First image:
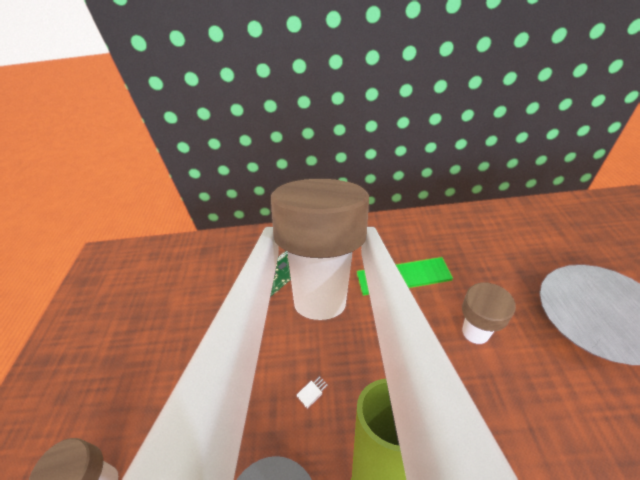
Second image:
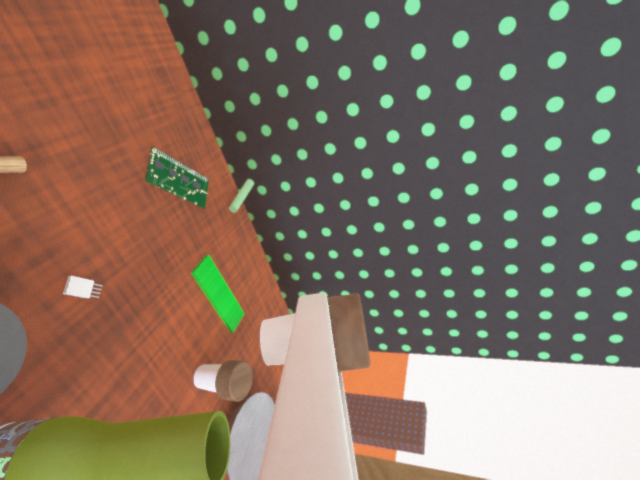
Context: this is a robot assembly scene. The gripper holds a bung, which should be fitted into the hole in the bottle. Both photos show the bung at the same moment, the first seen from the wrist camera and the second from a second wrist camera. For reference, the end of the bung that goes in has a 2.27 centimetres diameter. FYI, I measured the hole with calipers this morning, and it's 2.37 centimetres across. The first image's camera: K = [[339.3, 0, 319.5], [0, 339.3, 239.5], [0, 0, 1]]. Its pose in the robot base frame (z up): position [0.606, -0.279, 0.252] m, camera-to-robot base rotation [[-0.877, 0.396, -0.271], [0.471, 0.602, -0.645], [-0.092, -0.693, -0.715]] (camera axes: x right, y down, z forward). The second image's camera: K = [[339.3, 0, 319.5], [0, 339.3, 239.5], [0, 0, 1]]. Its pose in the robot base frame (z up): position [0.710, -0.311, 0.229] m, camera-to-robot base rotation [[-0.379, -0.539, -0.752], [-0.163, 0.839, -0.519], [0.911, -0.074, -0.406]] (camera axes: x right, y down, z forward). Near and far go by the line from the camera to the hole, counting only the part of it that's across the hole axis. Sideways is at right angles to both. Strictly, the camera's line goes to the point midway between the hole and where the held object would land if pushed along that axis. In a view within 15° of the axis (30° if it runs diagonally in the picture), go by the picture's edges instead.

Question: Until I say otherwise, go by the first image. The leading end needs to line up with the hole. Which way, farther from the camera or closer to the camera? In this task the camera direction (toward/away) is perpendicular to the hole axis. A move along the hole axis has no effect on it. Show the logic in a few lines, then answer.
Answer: The first image: leading end at (319, 302), hole at (397, 411)
The second image: leading end at (266, 342), hole at (218, 447)
Let g be the gap along the axis, d the offset away from the first image's camera, and s the offset to the right in the first image
s ≈ -30.0 mm
In the first image it looks 29.0 mm out along the axis: 0.62 g + 0.77 d + 0.15 s = 29.0
In the second image it looks 18.6 mm out along the axis: 0.92 g + 0.25 d + 0.29 s = 18.6
Solving: g = 22.9 mm, d = 25.1 mm
=> Closer

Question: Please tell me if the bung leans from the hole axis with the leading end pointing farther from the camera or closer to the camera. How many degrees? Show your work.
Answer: If it were straight, the bung would be seen about 53° from end-on
It's seen about 53° from end-on
Its rear end leans 53 - 53 = 0°
=> 0°

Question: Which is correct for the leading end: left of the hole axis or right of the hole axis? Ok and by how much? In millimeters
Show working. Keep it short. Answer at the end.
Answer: Leading end at (319, 302), hole at (397, 411)
Gap along the axis ≈ 22.7 mm
Pushed straight in, it lands at (319, 347)
Its miss has a component of 80.9 px left
Scale that way ≈ 2.7 px/mm
Offset = 80.9 / 2.7 = 30.0 mm
=> Left, 30.0 mm
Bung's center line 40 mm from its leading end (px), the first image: (319, 204)
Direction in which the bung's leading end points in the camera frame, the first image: [0.00, 0.89, 0.45]
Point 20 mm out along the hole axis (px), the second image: (265, 442)
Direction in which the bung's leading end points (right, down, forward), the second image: [-0.99, 0.15, 0.08]
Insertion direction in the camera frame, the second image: [-0.99, 0.15, 0.08]
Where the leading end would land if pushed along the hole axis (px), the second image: (217, 348)

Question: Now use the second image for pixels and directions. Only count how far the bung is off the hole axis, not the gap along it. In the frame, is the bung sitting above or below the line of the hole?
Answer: Above

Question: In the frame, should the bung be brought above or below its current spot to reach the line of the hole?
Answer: Below
